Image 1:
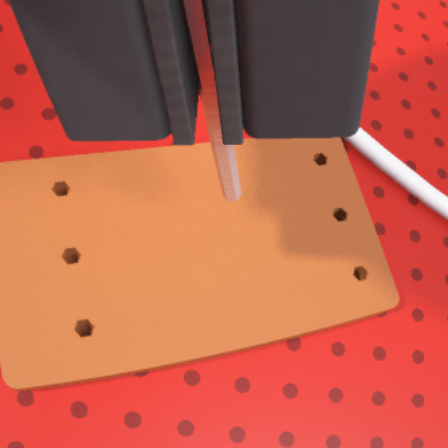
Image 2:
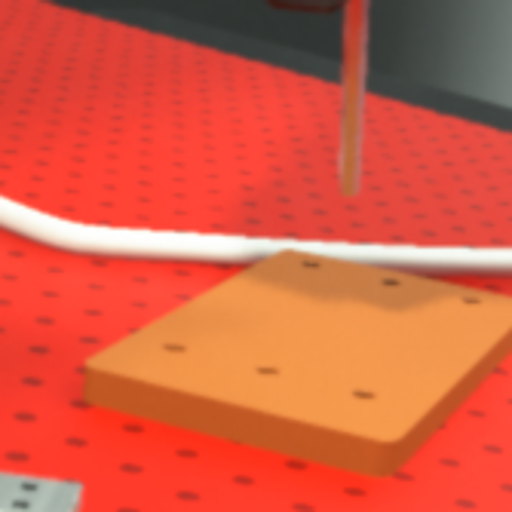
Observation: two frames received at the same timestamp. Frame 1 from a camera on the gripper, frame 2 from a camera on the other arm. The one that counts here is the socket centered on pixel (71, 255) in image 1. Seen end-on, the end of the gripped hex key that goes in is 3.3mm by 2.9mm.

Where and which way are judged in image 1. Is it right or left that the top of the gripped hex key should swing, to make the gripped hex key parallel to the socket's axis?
right
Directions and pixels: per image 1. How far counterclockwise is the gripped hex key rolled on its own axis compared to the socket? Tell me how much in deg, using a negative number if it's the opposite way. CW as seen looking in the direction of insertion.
-16
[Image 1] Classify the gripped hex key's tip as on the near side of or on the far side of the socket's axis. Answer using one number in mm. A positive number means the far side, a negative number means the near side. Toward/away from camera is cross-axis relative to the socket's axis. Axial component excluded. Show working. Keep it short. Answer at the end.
Image 1: bottom at (231, 194), socket at (71, 255)
Image 2: bottom at (349, 192), socket at (267, 370)
Let g be the gap along the axis, d the offset away from image 1's camera, and s the offset to the right in image 1
s ≈ 24.0 mm
In image 1 it looks 11.6 mm out along the axis: 0.32 g + 0.89 d - 0.32 s = 11.6
In image 2 it looks 27.6 mm out along the axis: 0.95 g + 0.23 d + 0.2 s = 27.6
Solving: g = 20.5 mm, d = 14.3 mm
Answer: 14.3
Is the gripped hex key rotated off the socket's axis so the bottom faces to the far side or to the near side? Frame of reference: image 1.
far side
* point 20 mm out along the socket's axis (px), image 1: (72, 216)
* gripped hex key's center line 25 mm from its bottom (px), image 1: (219, 128)
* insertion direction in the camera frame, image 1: [-0.29, 0.51, 0.81]
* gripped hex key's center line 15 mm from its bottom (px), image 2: (352, 98)
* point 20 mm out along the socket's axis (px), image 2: (287, 229)
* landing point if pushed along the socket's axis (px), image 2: (328, 325)
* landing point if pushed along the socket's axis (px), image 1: (205, 235)
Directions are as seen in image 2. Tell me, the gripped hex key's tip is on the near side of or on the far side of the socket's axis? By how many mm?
26.7 mm to the far side
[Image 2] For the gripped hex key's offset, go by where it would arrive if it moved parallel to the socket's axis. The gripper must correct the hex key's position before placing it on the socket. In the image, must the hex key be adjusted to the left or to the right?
To the left
